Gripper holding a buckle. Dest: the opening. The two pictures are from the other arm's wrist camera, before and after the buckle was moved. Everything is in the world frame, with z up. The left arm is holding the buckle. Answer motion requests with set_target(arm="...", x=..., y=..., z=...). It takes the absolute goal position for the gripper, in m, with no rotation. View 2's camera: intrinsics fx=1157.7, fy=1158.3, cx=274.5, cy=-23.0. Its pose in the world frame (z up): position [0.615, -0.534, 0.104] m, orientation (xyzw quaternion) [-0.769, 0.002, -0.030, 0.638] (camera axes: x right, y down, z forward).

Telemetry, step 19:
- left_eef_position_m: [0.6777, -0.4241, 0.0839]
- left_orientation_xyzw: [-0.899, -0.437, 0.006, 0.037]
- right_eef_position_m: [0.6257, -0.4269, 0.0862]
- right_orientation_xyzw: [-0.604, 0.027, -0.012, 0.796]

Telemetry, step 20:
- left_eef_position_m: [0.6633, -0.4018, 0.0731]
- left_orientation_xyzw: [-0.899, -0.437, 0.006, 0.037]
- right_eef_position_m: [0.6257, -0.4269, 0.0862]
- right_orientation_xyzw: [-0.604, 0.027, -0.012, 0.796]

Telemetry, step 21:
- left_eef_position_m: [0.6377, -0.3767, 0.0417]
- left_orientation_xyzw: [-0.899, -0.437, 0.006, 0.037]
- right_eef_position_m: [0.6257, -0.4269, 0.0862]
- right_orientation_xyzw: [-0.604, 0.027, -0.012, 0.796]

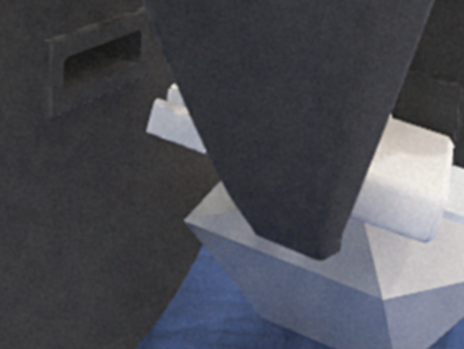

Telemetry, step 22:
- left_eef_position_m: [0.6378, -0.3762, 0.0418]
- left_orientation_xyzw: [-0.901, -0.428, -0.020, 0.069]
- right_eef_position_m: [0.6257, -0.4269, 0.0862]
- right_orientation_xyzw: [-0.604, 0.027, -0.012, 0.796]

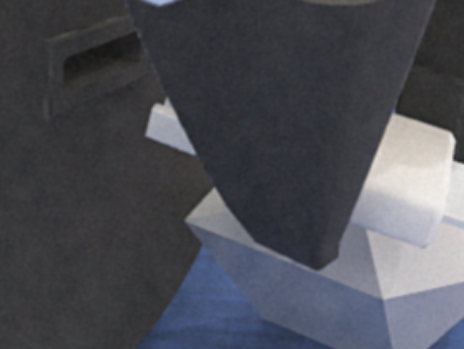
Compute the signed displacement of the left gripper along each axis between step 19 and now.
[-0.0399, 0.0479, -0.0421]
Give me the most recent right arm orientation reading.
[-0.604, 0.027, -0.012, 0.796]
